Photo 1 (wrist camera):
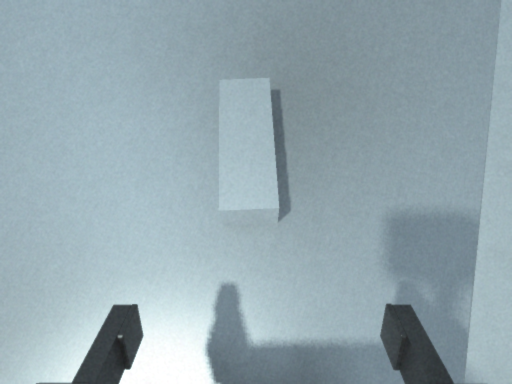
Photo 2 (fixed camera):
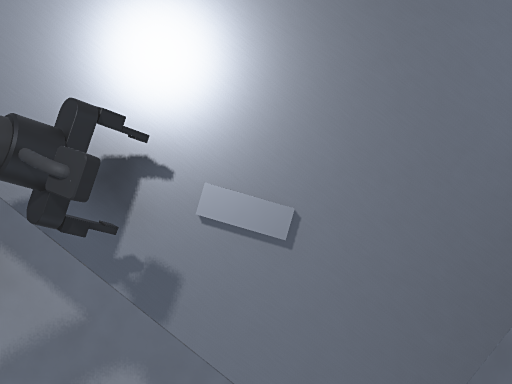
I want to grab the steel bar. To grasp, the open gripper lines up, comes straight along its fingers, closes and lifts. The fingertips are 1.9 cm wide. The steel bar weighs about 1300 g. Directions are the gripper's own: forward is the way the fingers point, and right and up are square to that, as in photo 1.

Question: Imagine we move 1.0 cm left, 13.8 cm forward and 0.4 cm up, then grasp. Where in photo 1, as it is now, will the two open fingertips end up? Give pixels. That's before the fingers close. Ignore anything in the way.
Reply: (181, 186) and (315, 185)

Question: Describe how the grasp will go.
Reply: It swings in the fingers, since they grip too far from its center of mass.

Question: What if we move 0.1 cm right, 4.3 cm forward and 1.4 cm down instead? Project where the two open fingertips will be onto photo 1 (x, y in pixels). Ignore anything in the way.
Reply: (170, 281) and (356, 281)
